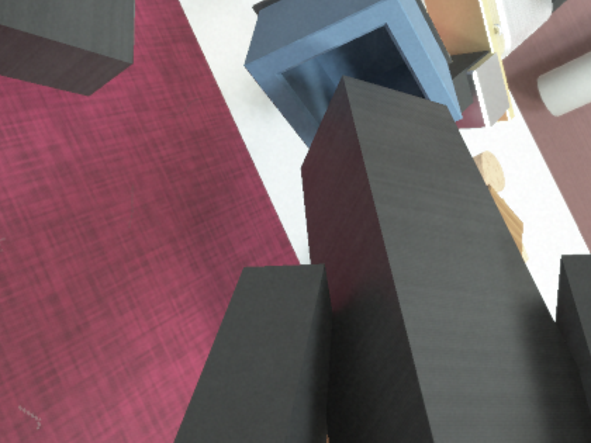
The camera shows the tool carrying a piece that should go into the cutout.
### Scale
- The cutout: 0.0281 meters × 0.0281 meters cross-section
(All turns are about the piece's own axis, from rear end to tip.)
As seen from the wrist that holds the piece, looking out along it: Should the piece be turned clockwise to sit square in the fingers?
No

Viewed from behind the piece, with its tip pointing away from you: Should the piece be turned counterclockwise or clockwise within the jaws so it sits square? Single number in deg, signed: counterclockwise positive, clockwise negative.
+29
